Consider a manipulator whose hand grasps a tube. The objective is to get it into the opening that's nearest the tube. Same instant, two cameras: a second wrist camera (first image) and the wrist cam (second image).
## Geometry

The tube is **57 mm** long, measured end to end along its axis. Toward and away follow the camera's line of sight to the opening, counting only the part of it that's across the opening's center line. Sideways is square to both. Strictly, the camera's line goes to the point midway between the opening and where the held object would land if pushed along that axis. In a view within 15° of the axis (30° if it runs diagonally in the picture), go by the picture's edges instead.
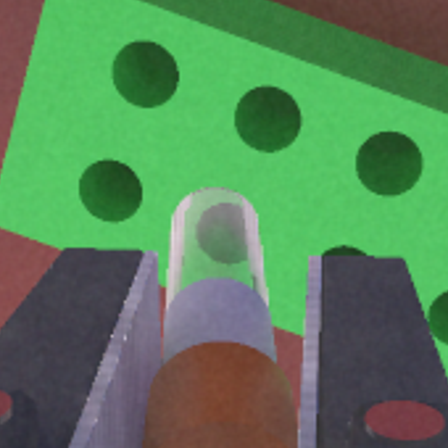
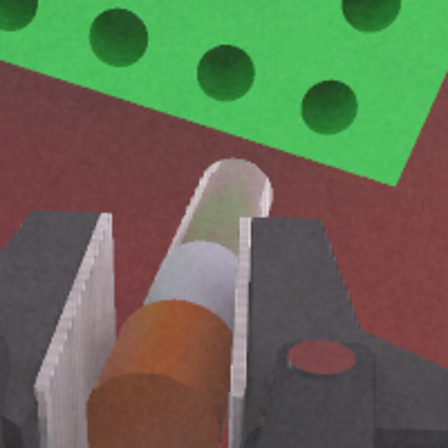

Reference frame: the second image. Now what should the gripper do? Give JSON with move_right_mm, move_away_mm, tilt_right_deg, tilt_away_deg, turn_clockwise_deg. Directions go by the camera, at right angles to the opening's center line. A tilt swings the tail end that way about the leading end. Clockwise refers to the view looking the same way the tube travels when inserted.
{"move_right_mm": 0.2, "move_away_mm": -0.9, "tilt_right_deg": 9, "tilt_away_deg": 2, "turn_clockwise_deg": 0}
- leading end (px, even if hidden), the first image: (215, 226)
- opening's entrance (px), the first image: (267, 119)
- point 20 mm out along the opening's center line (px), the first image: (251, 153)
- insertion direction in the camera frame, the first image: [0.10, -0.39, 0.91]
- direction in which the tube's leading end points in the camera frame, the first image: [-0.07, -0.41, 0.91]
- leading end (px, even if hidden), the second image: (235, 191)
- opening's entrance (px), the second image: (225, 73)
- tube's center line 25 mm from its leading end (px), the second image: (207, 270)
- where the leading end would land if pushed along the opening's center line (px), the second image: (225, 78)
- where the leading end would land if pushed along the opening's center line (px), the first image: (268, 114)
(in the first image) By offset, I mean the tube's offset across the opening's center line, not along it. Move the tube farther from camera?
Yes
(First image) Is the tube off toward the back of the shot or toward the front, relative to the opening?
Toward the front
